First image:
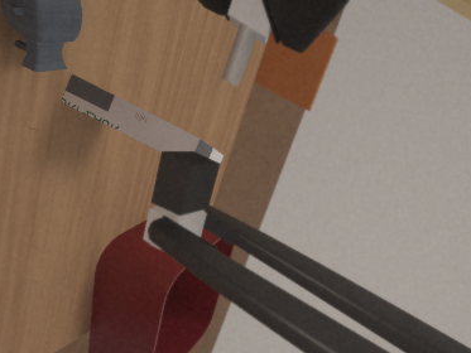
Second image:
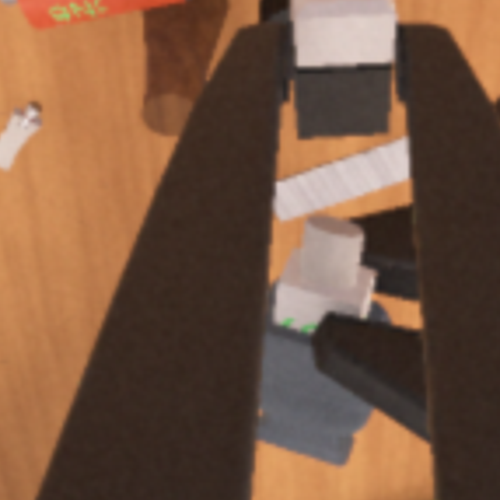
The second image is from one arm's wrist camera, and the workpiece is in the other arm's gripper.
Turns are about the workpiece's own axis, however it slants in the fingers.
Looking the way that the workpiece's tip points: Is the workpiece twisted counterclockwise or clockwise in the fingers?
Counterclockwise

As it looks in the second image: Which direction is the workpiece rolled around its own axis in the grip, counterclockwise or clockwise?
Clockwise
